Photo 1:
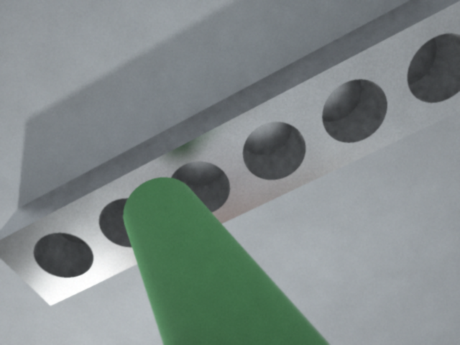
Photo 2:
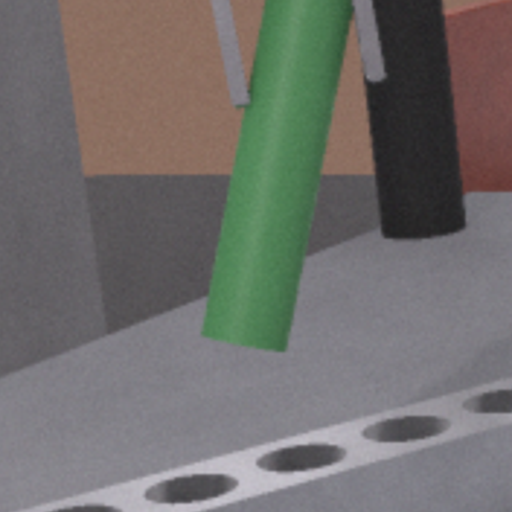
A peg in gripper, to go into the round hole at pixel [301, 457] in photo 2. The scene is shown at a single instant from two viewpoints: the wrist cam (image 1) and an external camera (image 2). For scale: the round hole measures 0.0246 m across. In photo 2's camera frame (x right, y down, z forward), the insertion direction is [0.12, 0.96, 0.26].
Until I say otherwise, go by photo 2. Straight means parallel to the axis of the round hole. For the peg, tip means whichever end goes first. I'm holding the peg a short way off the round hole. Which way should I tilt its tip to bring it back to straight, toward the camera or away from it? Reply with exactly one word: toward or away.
away
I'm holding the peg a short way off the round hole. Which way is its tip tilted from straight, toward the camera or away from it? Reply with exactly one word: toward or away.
toward
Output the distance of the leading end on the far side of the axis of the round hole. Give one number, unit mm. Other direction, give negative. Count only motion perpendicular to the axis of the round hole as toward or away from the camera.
+9.6
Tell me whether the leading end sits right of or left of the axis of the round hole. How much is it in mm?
Left, 11.4 mm
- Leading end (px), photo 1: (161, 212)
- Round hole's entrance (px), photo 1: (199, 189)
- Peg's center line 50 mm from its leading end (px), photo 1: (217, 308)
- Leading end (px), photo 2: (243, 343)
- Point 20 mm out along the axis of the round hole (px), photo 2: (292, 385)
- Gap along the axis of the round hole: 30.7 mm
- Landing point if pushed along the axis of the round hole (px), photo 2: (258, 453)
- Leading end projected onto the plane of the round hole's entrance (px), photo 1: (168, 168)
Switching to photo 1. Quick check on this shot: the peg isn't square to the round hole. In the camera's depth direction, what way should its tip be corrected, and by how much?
Toward the camera, 12°
